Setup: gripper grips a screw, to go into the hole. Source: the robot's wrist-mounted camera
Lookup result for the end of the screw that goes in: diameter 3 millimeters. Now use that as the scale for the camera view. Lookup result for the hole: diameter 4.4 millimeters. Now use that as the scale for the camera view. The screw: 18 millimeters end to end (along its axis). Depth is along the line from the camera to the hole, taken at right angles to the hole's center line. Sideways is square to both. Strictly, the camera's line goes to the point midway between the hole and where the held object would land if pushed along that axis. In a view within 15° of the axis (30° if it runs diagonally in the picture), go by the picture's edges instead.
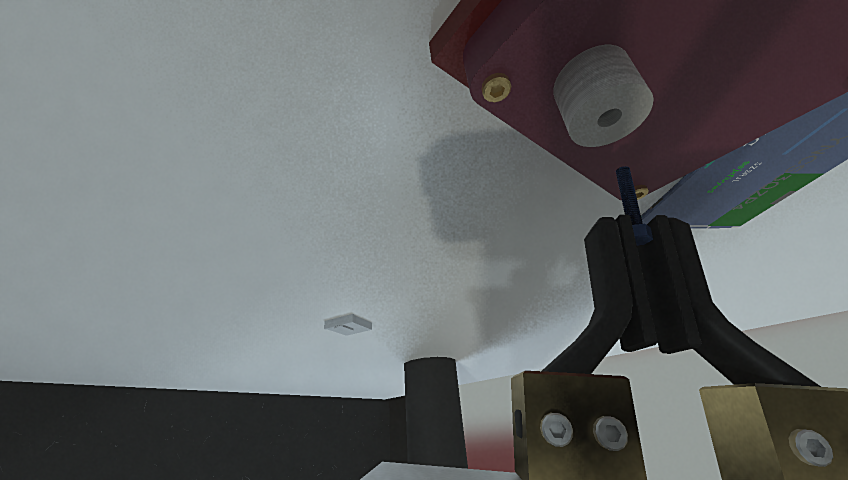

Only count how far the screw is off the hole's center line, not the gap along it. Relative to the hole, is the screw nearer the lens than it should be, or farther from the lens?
Farther
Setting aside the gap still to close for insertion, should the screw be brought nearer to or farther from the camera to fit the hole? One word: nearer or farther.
nearer
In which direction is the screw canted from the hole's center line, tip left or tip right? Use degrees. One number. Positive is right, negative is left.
+9
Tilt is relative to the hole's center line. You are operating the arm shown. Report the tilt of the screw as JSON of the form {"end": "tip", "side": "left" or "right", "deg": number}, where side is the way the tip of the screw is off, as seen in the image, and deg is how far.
{"end": "tip", "side": "right", "deg": 9}
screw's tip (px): (622,169)
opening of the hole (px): (609,118)
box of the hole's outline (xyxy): [597, 108, 622, 127]
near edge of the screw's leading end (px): (620,166)
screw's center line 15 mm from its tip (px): (635,227)
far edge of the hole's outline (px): (612,124)
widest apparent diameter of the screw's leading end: 15 px
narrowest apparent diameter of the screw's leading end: 7 px
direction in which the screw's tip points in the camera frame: [0.06, -0.90, 0.42]
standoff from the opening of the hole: 0.000 m
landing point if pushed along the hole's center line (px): (622,168)
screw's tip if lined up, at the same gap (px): (610,119)
